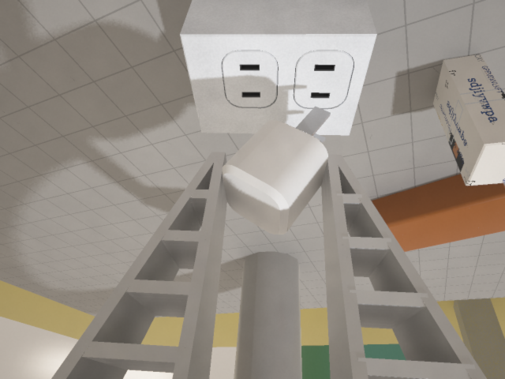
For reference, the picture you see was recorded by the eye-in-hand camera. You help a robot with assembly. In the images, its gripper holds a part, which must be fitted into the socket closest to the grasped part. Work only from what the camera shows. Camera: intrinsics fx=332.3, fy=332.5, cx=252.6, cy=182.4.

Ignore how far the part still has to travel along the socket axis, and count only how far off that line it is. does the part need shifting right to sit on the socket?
yes
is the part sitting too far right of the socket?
no
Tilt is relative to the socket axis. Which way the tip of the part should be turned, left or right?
It should be turned to the left.
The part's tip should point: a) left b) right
a
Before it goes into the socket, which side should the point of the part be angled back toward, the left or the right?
It should be angled back toward the left.
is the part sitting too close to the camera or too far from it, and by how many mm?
too far from the camera, 6.4 mm
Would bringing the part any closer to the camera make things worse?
No
